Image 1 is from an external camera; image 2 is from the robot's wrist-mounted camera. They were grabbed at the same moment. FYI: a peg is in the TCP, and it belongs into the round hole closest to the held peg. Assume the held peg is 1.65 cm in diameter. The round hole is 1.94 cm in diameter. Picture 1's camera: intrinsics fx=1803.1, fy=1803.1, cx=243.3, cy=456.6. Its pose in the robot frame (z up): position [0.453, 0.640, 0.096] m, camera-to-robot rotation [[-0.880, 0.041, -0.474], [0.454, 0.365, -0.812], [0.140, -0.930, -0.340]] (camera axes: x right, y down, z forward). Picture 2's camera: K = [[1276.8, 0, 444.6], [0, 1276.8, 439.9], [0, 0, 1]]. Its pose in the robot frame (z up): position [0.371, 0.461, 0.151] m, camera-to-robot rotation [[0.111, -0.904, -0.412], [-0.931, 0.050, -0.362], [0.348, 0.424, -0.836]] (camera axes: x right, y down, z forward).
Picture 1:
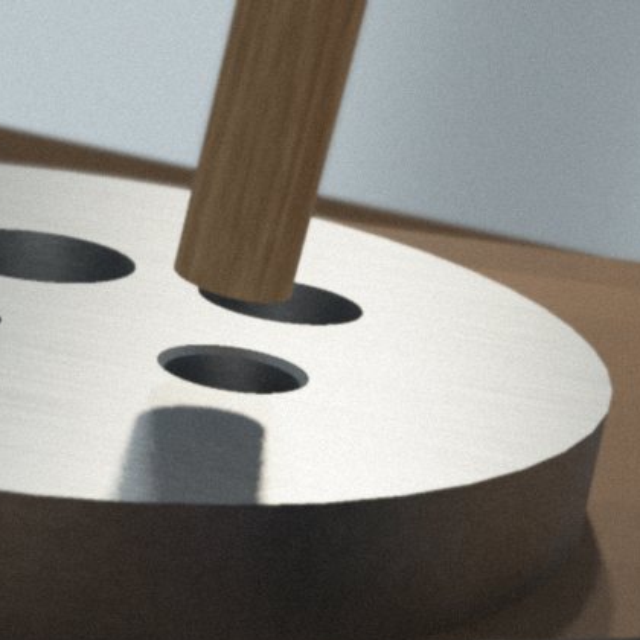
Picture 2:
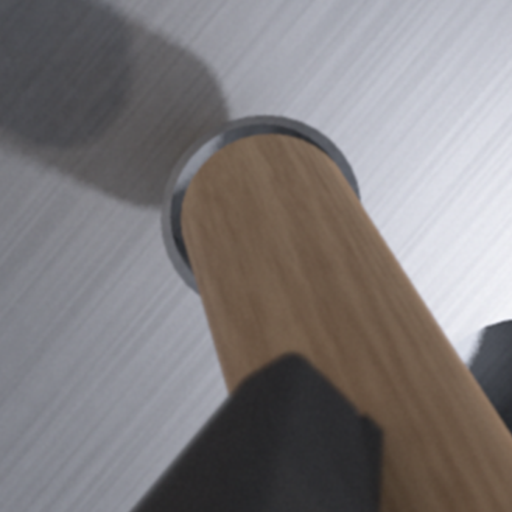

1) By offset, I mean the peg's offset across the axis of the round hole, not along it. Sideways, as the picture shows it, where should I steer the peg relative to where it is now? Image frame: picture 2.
Further right
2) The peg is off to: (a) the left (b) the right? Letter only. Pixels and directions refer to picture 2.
a
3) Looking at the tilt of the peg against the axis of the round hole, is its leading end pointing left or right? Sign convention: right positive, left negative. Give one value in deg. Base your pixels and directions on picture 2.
5
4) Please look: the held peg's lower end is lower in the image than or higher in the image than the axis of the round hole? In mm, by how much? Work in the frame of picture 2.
higher, 4.1 mm
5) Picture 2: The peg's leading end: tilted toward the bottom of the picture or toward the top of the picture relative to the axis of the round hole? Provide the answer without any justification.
up
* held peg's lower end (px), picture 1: (232, 280)
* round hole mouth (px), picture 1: (233, 368)
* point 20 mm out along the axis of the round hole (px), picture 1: (253, 230)
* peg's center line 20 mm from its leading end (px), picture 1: (267, 138)
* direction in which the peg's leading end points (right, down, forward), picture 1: [-0.24, 0.90, 0.36]
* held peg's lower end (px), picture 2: (268, 219)
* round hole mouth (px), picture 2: (263, 218)
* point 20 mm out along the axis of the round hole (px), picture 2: (312, 277)
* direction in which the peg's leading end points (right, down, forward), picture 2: [-0.27, -0.49, 0.83]
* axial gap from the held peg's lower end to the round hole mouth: 13.7 mm
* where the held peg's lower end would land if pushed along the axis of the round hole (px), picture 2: (238, 182)
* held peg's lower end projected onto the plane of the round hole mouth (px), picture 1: (218, 375)
